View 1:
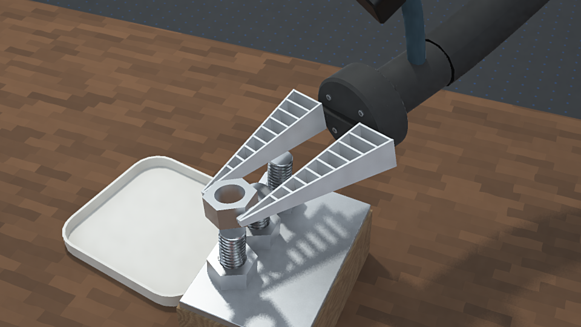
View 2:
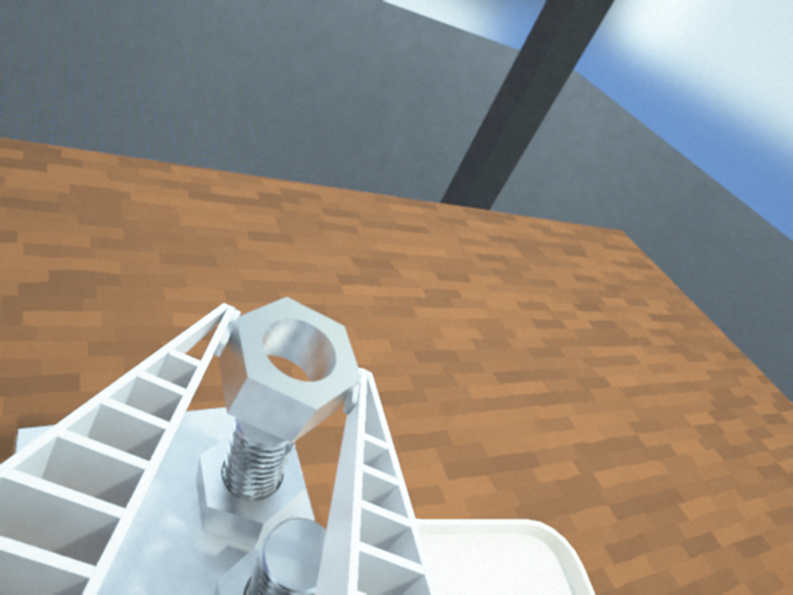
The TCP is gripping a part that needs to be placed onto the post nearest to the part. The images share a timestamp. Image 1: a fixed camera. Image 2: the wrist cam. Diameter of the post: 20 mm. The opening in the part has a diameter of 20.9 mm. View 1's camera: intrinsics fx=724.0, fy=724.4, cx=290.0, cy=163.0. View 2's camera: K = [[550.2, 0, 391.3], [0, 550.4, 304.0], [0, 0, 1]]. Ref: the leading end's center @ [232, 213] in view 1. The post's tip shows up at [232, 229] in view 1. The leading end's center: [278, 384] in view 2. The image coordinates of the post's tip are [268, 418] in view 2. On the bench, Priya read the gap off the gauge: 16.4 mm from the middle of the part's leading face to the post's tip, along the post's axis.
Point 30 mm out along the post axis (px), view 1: [232, 199]
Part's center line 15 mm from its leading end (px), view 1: [230, 196]
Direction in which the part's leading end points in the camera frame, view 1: [0.06, 0.81, 0.58]
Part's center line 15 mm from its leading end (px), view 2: [297, 353]
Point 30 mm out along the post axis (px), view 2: [287, 353]
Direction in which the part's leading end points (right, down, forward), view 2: [-0.48, 0.65, 0.59]
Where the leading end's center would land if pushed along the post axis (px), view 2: [268, 418]
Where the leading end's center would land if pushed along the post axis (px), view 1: [232, 229]

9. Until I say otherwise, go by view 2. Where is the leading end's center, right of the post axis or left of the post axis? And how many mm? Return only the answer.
Left, 0.1 mm

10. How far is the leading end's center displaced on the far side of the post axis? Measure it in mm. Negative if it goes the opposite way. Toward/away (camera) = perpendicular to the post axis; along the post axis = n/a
0.0

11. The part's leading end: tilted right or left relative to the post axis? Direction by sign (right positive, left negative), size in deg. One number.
-11

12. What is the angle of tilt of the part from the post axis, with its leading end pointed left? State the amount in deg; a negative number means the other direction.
11
